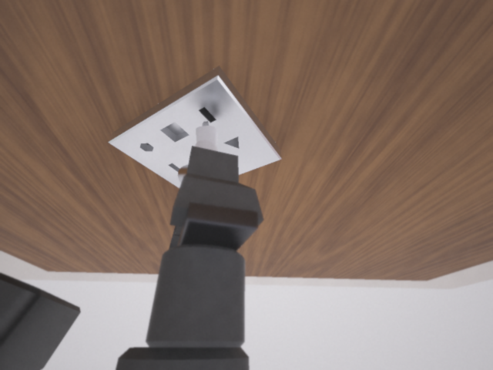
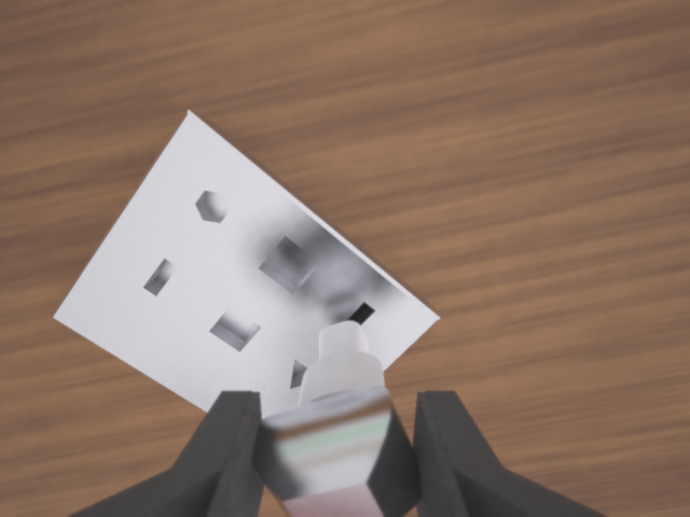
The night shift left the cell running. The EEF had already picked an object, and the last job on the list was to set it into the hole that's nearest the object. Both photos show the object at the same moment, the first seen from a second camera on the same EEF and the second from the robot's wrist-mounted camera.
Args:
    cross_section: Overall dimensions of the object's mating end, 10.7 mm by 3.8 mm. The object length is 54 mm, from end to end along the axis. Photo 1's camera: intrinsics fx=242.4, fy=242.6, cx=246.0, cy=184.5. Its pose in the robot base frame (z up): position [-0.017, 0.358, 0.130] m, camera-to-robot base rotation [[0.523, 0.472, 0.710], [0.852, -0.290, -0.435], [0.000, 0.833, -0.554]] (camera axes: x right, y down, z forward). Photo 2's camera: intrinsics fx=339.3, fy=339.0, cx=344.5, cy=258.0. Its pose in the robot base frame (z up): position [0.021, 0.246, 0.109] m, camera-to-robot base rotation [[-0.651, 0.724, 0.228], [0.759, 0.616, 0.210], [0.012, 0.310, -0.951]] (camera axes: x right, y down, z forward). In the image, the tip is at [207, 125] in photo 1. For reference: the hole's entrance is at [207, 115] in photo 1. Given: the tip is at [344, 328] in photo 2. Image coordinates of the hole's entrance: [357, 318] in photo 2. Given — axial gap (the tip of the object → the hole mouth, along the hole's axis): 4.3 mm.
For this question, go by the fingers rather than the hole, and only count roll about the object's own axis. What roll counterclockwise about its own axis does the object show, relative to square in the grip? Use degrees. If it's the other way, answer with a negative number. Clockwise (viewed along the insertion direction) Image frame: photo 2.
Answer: 22
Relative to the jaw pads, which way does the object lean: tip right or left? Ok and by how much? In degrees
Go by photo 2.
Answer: Right, 2 degrees
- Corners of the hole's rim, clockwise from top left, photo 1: [198, 110], [204, 107], [215, 119], [210, 122]
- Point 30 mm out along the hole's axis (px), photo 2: [363, 378]
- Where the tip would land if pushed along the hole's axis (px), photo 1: [207, 120]
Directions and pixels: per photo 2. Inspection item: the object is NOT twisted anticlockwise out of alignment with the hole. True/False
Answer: True
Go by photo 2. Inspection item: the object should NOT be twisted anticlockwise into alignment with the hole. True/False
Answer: False
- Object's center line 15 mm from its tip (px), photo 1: [206, 144]
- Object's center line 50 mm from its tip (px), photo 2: [336, 490]
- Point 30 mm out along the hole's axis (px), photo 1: [202, 151]
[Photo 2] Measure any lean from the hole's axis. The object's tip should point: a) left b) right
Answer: a
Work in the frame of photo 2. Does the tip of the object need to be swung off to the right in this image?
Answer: No.
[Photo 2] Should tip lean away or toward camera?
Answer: away
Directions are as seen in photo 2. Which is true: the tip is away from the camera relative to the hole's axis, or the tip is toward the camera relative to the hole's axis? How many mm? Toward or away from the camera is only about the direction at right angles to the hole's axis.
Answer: Away, 1 mm
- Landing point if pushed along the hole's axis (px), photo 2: [344, 321]
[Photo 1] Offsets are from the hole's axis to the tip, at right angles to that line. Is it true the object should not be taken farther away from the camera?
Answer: Yes
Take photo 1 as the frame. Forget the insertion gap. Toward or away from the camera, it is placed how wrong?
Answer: Too far away from the camera
